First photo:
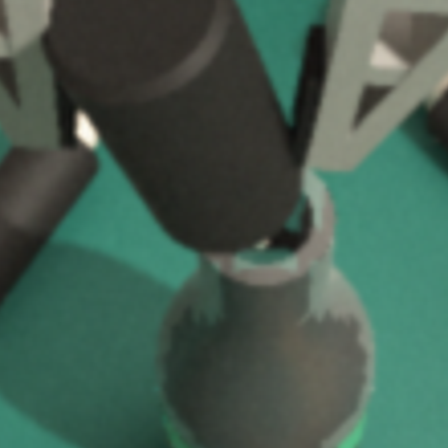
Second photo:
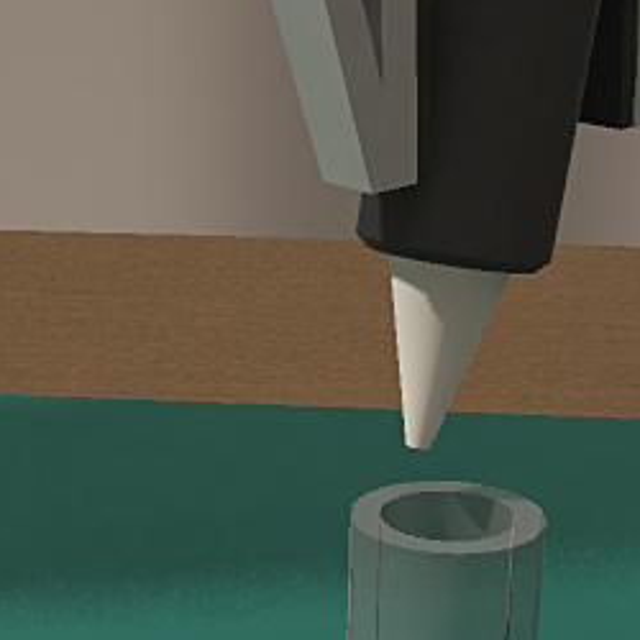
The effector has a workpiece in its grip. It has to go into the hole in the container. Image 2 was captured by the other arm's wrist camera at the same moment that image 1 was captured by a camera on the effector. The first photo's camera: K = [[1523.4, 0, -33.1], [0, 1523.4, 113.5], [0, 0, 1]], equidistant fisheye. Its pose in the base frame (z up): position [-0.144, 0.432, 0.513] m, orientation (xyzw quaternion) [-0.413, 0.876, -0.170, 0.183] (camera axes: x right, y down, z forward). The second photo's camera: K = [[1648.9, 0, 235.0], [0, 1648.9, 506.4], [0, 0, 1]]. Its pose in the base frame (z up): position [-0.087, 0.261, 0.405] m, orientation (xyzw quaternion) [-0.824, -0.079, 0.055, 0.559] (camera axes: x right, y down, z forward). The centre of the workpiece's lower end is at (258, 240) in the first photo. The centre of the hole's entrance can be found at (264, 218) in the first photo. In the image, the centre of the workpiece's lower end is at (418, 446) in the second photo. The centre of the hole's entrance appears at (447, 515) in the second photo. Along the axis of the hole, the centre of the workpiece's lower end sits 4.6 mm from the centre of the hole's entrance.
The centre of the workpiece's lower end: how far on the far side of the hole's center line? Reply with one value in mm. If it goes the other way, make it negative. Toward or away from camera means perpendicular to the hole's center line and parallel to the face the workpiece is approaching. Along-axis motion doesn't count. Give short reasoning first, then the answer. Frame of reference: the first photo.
The first photo: tip at (258, 240), hole at (264, 218)
The second photo: tip at (418, 446), hole at (447, 515)
Let g be the gap along the axis, d the offset away from the first photo's camera, and s the offset to the right in the first photo
s ≈ -0.8 mm
In the first photo it looks -2.4 mm out along the axis: 0.39 g + 0.92 d + 0.01 s = -2.4
In the second photo it looks 5.6 mm out along the axis: 0.93 g - 0.26 d - 0.27 s = 5.6
Solving: g = 4.5 mm, d = -4.5 mm
=> -4.5
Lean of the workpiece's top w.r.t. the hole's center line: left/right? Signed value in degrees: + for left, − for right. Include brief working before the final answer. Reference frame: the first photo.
Tip at (258, 240)
50 mm back along its center line: (134, 15)
If it were straight, that would be at (251, 2)
The difference has a component of 117.4 px left
At about 12.57 px/mm, that's 117.4 / 12.57 = 9.3 mm
Its top leans asin(9.3 / 50) = 11° that way, so its tip points right
=> 11
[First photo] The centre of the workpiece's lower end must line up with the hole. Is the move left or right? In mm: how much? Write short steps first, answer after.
Tip at (258, 240), hole at (264, 218)
Gap along the axis ≈ 4.6 mm
Pushed straight in, it lands at (258, 255)
Its miss has a component of 6.7 px left
Scale that way ≈ 8.93 px/mm
Offset = 6.7 / 8.93 = 0.8 mm
=> 0.8 mm right
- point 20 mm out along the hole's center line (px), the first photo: (263, 141)
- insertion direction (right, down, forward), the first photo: [0.18, 0.45, 0.88]
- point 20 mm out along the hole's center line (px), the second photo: (459, 276)
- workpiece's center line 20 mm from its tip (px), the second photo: (459, 205)
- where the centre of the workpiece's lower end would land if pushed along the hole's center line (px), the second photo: (416, 497)
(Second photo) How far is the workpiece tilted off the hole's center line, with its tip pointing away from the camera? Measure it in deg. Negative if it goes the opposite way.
-8
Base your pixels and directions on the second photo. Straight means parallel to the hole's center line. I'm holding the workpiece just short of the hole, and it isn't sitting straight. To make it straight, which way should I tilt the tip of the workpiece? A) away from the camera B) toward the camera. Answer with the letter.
A
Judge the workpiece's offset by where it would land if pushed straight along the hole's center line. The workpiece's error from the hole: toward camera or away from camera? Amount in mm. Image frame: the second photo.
Away from camera, 3.7 mm.
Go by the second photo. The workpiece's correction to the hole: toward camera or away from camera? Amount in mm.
Toward camera, 3.7 mm.
